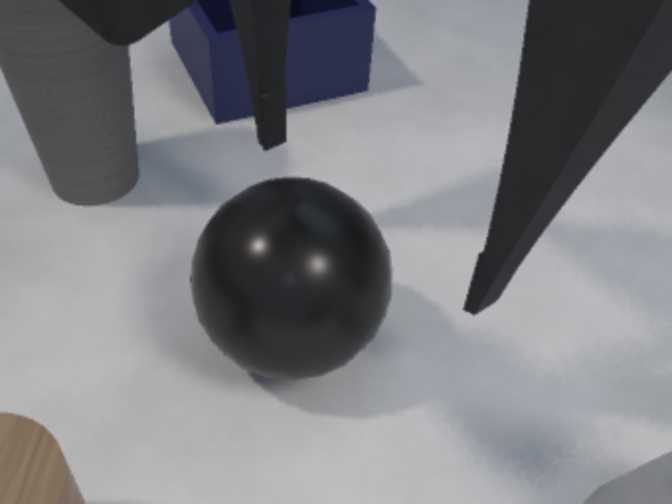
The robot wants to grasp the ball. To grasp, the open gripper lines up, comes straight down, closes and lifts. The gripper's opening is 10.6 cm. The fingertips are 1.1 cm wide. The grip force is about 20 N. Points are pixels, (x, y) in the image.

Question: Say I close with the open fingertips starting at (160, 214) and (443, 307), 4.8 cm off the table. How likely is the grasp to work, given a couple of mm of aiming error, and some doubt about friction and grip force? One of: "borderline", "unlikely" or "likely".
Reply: borderline
